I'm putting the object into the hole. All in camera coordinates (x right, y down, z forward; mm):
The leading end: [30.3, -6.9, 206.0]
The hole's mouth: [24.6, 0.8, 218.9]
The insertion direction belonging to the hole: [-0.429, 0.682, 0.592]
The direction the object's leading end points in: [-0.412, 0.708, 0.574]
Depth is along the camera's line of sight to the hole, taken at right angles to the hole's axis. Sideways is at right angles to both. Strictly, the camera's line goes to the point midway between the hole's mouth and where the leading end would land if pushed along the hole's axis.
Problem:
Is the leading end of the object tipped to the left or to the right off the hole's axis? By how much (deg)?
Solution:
1.7° right
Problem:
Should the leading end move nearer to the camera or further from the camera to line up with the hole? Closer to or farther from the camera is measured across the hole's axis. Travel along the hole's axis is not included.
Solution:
Further
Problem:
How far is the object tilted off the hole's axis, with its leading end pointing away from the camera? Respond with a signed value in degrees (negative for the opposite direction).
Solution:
-1.1
